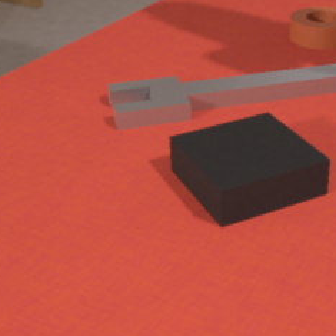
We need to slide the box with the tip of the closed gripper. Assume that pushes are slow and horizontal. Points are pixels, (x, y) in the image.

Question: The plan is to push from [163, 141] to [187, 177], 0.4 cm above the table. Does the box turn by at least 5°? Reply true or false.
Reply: true
